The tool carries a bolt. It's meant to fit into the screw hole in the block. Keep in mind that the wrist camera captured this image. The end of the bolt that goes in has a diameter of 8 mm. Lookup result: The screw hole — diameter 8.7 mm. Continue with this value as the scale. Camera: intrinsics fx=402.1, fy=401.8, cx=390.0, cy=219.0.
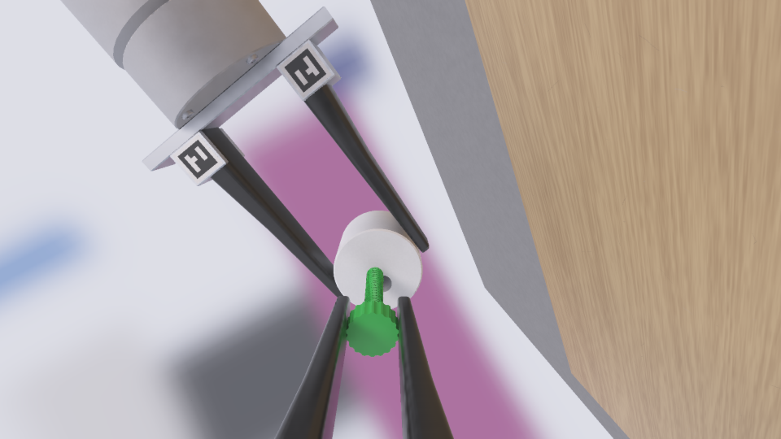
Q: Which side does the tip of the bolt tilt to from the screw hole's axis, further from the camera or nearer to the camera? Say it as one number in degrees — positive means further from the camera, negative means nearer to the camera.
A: -4
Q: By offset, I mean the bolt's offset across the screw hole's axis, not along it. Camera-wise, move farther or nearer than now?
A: Farther
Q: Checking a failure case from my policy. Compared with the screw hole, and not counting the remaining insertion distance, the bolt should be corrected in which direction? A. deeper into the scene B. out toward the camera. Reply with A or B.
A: A
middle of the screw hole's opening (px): x=382, y=283
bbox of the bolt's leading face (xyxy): [366, 266, 383, 281]
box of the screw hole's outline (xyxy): [373, 275, 391, 292]
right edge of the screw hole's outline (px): x=391, y=284
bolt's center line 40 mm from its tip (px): x=372, y=325
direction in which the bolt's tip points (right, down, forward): [-0.01, -0.35, 0.94]
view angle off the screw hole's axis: 26 deg
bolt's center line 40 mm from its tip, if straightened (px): x=372, y=319
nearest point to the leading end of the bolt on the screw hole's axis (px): x=382, y=284
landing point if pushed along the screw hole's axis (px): x=375, y=273
